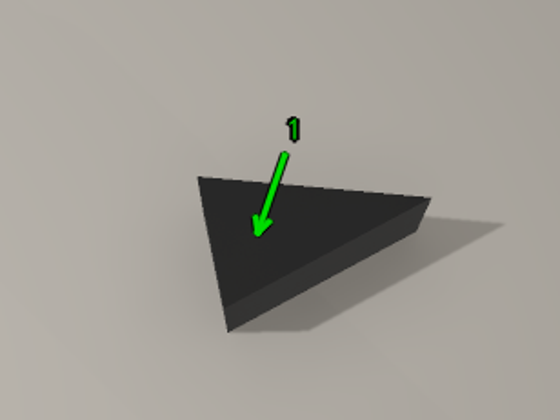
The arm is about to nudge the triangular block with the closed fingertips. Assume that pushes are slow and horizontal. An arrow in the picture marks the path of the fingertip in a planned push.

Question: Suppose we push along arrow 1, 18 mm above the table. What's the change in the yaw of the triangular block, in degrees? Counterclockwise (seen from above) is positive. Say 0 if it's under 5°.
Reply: 25
